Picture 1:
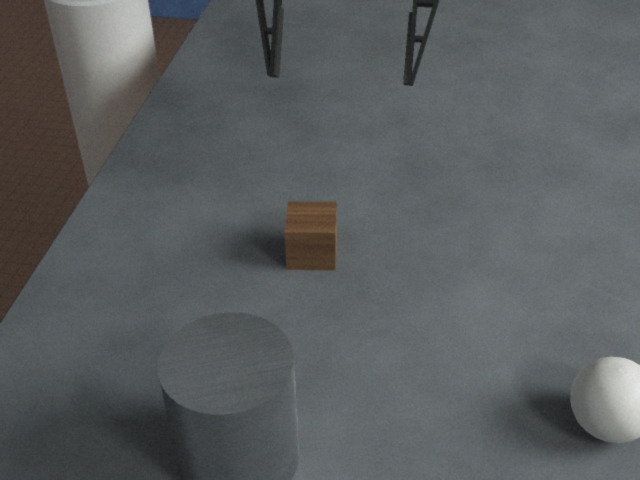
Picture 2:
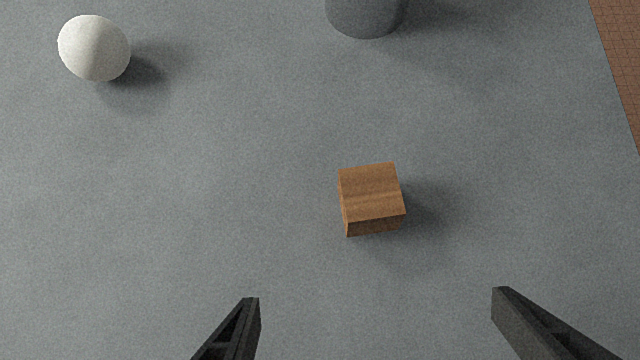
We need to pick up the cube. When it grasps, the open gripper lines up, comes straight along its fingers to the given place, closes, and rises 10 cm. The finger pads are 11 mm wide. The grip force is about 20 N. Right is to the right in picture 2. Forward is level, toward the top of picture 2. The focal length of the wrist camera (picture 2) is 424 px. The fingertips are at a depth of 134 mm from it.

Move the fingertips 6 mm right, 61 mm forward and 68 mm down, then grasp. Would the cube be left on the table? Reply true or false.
false
